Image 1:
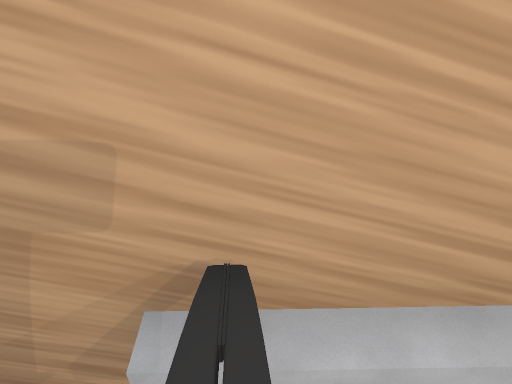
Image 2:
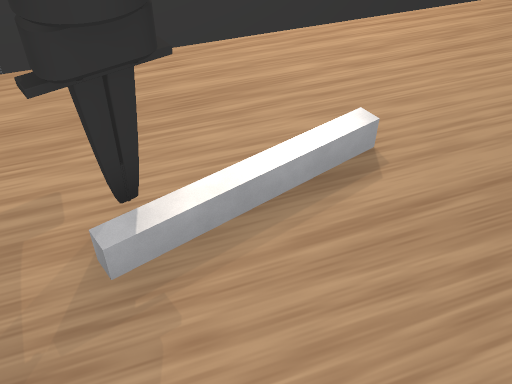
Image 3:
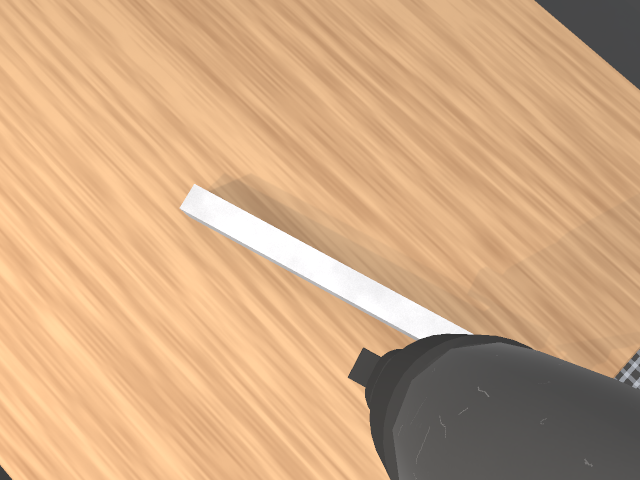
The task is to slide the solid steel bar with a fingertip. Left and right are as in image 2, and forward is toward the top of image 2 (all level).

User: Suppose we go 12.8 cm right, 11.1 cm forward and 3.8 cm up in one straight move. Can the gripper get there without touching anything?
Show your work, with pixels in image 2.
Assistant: Path of the gripper's tip: [126, 197] to [297, 75]
Height above the table: 1.0 cm to 4.8 cm
Nothing is in the way.
Answer: Yes.
